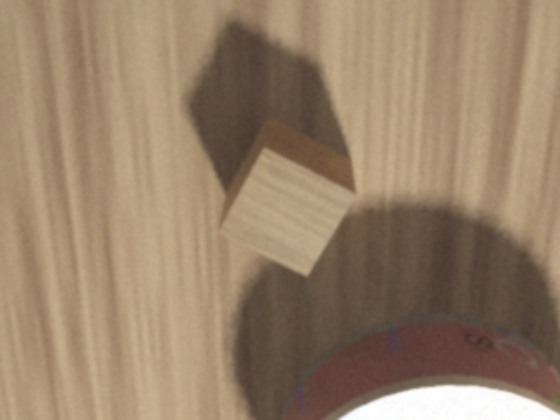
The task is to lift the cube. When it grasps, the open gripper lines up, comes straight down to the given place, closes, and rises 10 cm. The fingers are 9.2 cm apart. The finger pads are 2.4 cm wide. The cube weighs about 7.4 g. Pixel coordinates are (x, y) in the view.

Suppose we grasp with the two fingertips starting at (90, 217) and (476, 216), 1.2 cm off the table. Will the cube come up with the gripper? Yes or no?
Yes
